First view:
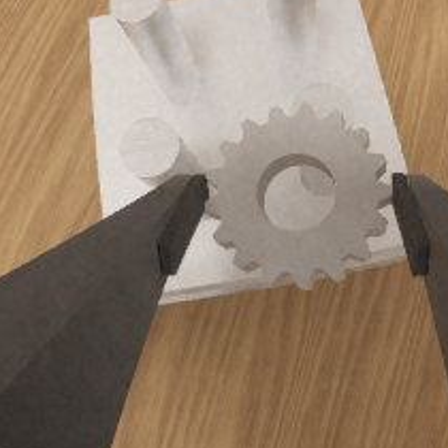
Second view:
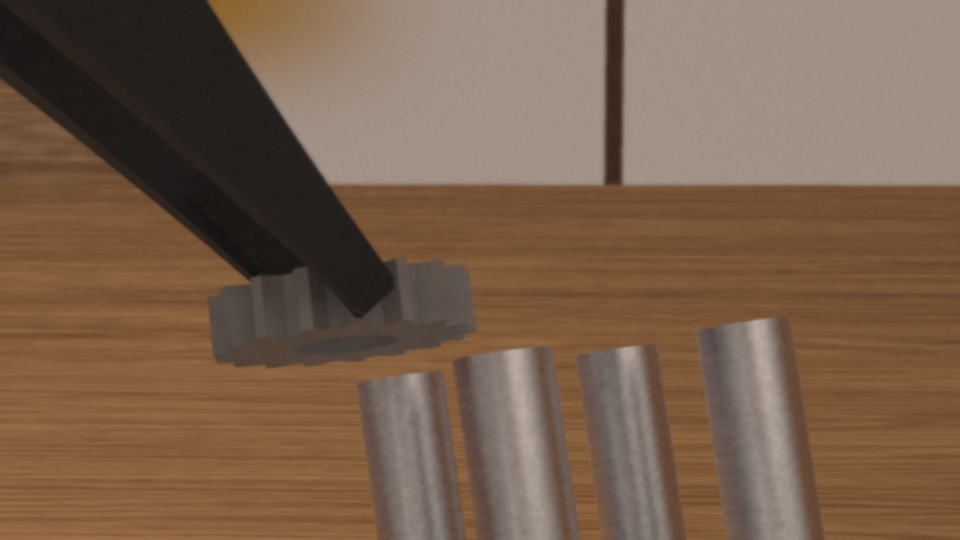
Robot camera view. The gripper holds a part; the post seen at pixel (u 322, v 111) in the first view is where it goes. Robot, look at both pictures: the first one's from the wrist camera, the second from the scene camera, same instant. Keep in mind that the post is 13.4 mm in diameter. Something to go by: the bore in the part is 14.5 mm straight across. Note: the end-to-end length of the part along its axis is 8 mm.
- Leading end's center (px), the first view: (301,200)
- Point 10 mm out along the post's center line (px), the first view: (322,93)
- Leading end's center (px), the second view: (345,345)
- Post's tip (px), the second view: (502,353)
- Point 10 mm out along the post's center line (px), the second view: (491,278)
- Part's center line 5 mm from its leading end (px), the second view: (341,307)
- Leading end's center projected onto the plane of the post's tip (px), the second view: (349,374)
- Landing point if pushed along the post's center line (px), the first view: (301,204)
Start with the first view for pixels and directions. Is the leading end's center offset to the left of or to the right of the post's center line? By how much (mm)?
5.5 mm left
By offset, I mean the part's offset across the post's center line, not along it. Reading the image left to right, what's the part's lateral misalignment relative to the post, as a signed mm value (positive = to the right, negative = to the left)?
-5.5 mm
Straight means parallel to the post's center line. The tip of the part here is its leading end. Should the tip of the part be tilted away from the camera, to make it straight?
Yes
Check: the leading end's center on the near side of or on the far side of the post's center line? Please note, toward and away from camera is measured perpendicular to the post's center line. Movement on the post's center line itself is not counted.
Near side
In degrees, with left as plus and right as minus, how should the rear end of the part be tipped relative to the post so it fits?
-5°
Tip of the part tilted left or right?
Right
